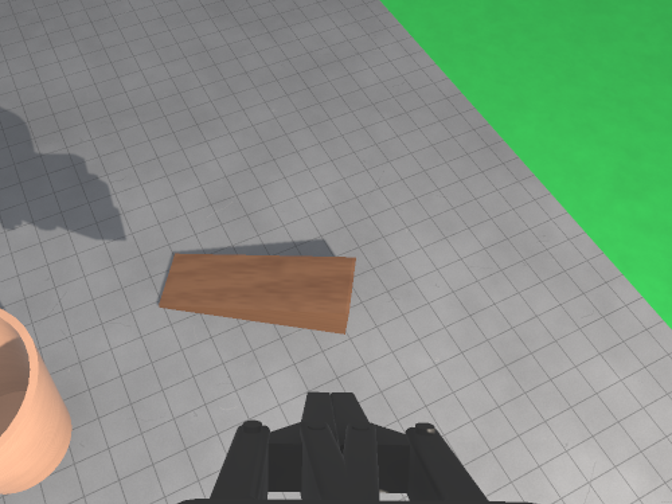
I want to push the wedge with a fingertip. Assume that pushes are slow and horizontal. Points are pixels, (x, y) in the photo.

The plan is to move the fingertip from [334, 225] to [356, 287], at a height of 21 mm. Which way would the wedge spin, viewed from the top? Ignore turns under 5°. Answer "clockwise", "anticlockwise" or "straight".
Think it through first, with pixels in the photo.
In the photo, it goes mostly down.
The center of mass is at [281, 290]. Projected to the push's height, it's at [281, 279].
The push's line passes right of the center of mass.
Pushing down, right of the center of mass, turns it clockwise.
Answer: clockwise
